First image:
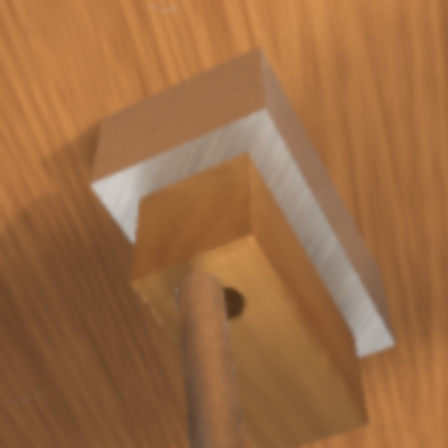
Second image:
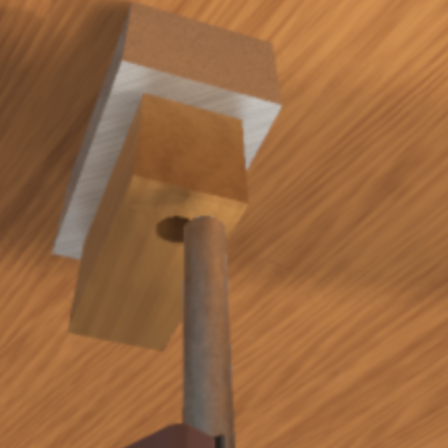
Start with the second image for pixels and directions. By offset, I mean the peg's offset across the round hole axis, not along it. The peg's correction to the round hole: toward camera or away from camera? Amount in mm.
Away from camera, 8.5 mm.
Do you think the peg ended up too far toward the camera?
Yes
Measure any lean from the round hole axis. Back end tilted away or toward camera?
away
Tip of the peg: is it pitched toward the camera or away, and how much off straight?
Toward, 7°
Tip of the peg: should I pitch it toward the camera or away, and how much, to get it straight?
Away, 7°
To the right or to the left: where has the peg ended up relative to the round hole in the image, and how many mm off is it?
To the right, 4.1 mm
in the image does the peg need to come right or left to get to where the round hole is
left
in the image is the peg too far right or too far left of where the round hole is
too far right
